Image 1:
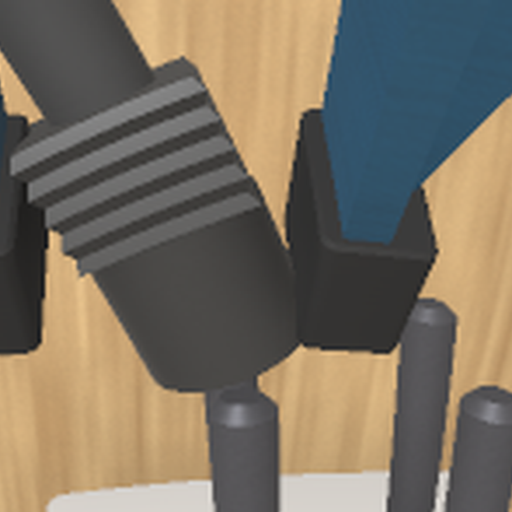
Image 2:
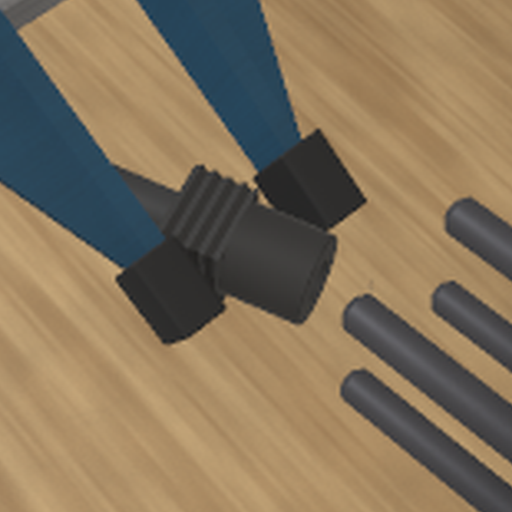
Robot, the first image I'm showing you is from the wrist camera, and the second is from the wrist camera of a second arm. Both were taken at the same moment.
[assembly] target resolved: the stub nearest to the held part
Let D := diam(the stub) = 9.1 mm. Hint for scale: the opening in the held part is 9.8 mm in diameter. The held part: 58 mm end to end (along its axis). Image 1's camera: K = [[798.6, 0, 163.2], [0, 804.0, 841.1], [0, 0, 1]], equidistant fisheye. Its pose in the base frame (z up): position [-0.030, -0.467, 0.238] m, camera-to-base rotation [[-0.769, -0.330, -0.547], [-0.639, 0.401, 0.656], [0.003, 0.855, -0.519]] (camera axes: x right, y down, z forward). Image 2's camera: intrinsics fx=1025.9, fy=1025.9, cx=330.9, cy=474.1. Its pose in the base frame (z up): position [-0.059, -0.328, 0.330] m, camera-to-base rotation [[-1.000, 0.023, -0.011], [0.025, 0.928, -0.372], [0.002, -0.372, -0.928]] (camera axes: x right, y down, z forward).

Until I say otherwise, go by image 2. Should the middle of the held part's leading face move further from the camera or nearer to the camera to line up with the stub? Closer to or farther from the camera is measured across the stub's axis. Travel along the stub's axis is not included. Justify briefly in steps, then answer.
Image 2: leading end at (318, 281), stub at (350, 306)
Image 1: leading end at (230, 342), stub at (241, 395)
Let g be the gap along the axis, d the offset away from image 2's camera, and s the offset downward in image 2
s ≈ 0.1 mm
In image 2 it looks 8.4 mm out along the axis: 0.94 g - 0.33 d = 8.4
In image 1 it looks 6.4 mm out along the axis: 0.89 g + 0.42 d + 0.17 s = 6.4
Solving: g = 8.2 mm, d = -2.1 mm
Answer: Further

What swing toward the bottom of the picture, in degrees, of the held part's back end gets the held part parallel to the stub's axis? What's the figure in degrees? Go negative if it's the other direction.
-15

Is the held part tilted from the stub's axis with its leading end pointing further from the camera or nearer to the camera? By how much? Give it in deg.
12° further
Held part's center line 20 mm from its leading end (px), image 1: (156, 196)
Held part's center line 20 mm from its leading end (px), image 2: (230, 243)
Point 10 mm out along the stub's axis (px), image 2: (314, 278)
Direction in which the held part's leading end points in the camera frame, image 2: [0.91, 0.41, -0.08]
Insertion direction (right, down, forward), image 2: [0.74, 0.63, -0.25]
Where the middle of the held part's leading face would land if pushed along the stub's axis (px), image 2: (347, 305)
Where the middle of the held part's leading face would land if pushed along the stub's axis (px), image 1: (234, 402)
